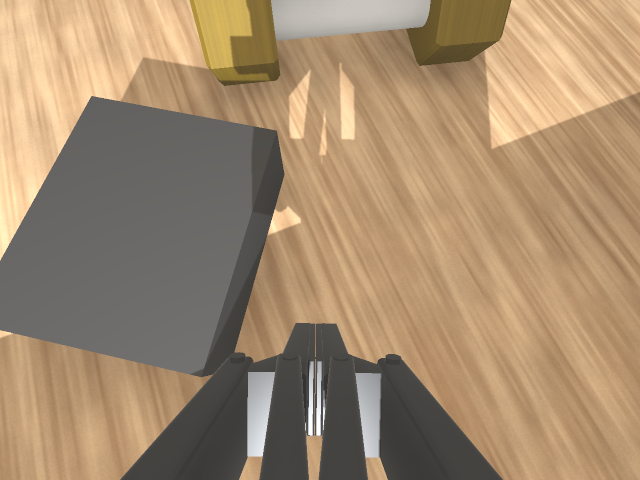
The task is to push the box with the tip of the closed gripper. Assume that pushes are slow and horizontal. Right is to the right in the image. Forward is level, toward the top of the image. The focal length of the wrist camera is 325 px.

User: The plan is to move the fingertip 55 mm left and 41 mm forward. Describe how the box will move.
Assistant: It slides along with almost no turn.
